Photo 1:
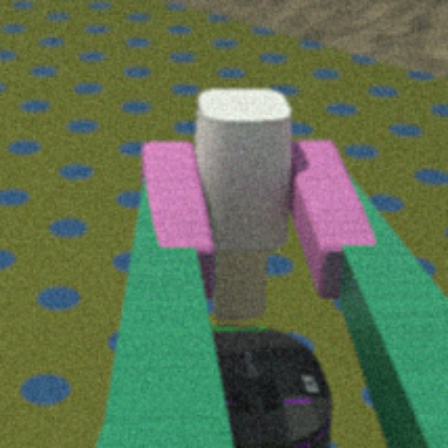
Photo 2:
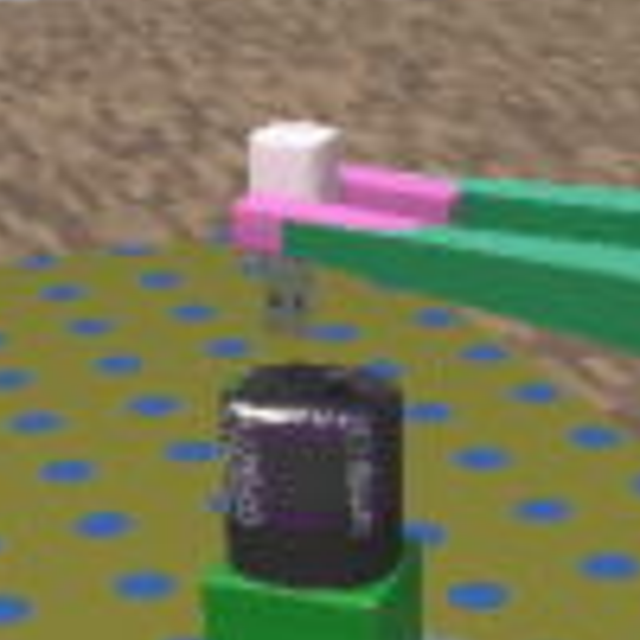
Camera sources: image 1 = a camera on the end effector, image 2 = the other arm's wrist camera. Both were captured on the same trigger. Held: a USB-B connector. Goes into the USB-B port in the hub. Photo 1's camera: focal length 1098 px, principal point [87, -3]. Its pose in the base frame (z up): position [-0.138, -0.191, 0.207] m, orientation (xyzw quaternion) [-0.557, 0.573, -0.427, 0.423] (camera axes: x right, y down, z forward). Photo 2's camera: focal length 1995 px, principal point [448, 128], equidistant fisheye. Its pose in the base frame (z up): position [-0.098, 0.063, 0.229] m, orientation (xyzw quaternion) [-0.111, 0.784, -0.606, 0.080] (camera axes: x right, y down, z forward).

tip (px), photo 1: [237, 305]
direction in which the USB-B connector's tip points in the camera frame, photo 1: [0.01, 0.96, 0.28]
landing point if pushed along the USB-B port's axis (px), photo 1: [235, 369]
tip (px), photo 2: [295, 329]
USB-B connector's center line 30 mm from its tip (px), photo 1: [243, 116]
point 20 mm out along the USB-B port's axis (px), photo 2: [335, 274]
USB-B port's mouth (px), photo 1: [256, 394]
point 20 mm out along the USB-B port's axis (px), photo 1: [260, 271]
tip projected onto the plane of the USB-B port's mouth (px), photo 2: [296, 393]
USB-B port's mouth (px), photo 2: [336, 392]
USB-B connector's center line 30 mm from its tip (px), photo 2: [293, 146]
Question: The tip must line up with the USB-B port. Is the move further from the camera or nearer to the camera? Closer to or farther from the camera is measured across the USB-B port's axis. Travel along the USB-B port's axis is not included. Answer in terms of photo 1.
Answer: nearer
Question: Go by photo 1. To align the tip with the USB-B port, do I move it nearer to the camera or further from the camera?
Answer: nearer
